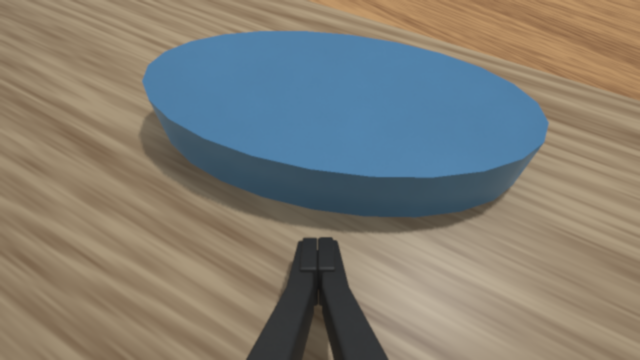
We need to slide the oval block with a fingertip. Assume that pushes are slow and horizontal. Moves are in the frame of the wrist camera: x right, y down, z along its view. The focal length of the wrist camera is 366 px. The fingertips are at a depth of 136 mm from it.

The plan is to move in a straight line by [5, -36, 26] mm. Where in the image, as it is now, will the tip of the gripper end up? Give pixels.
[329, 160]

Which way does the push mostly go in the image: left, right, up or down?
up

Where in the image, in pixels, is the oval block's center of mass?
[332, 115]

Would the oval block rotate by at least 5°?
No
